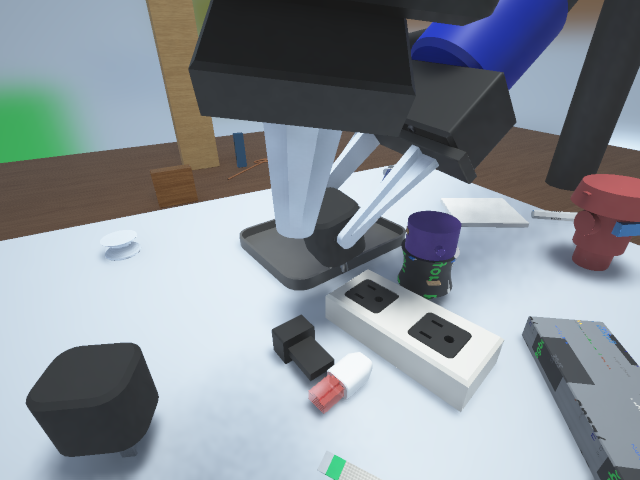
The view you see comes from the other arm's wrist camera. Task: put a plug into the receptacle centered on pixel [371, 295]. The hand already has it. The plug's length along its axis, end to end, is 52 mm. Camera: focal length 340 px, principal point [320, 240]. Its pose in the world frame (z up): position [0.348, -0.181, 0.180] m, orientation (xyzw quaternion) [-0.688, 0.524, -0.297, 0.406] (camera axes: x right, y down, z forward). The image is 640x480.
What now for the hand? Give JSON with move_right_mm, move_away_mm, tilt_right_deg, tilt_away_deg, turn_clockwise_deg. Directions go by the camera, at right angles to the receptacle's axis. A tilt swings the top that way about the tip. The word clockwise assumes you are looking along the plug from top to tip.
{"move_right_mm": 21.6, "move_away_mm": -13.8, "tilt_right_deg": 10, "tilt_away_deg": 12, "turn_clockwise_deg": -15}
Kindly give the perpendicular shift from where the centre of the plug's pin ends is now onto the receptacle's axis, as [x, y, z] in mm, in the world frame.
[-10.2, -23.5, 0.0]
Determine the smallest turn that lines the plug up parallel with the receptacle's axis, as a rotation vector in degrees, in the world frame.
[8, 14, 0]
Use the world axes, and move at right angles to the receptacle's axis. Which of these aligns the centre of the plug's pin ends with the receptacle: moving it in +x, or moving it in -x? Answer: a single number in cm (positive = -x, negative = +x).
1.02
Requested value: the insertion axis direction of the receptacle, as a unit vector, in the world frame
[0.00, 0.00, -1.00]
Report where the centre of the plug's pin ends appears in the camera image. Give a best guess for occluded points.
[340, 265]
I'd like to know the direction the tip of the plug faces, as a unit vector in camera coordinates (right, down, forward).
[0.21, 0.74, 0.64]
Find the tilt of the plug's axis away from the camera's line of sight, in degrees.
45.5°
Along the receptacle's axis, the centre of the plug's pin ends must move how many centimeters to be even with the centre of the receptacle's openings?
1.27 cm
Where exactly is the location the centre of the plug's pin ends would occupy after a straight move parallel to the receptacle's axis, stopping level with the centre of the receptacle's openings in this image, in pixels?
[340, 280]
